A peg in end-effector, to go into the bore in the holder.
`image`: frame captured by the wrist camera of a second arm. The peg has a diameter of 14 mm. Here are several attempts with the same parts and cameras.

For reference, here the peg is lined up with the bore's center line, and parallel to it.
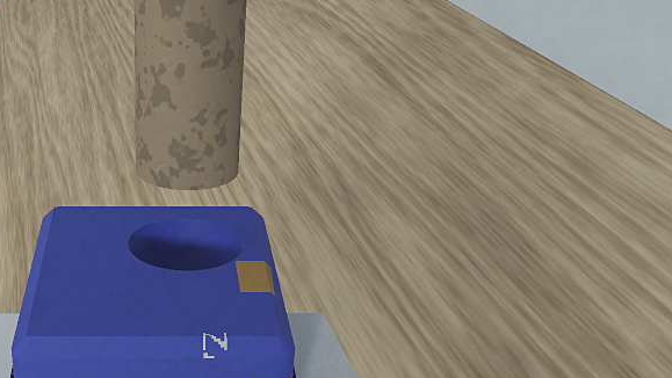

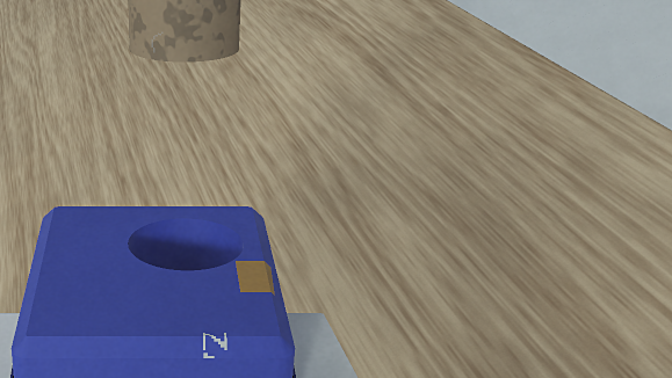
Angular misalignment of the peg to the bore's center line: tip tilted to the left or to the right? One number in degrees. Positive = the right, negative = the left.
1

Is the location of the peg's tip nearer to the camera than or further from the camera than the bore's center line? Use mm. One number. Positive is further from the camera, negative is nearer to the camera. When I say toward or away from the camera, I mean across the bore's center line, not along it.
-0.2
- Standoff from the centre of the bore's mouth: 28.0 mm

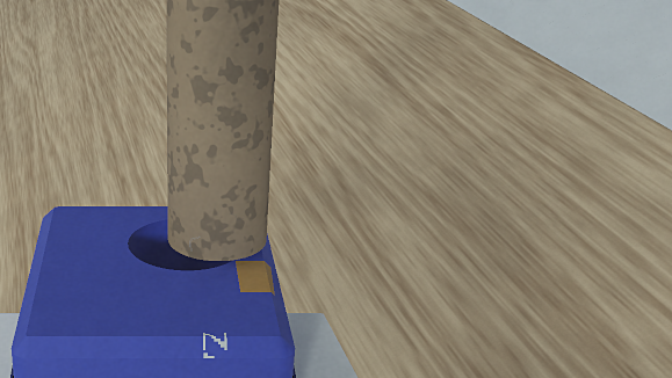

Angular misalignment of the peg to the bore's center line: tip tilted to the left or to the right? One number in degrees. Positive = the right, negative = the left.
1

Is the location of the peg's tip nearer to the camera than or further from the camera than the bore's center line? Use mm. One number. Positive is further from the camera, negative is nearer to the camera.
0.3
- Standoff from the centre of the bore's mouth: 0.7 mm

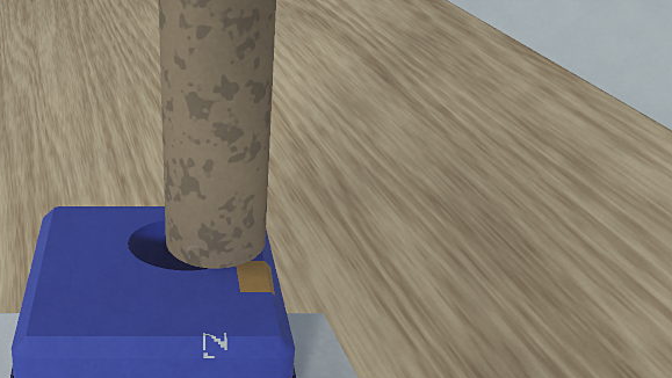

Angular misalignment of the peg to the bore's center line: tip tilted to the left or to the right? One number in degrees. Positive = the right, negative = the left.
2

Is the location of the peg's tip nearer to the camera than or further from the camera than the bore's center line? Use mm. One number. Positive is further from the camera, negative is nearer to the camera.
-0.8
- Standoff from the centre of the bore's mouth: 1.0 mm

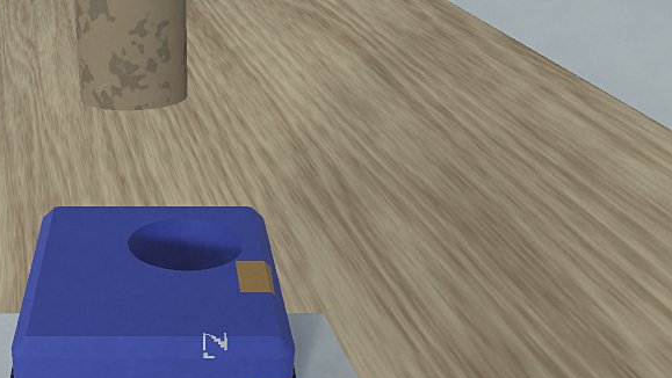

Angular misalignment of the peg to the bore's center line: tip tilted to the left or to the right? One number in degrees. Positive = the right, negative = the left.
2

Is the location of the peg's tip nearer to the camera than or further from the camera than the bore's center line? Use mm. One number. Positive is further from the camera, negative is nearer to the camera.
-0.4
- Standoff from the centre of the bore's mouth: 21.7 mm
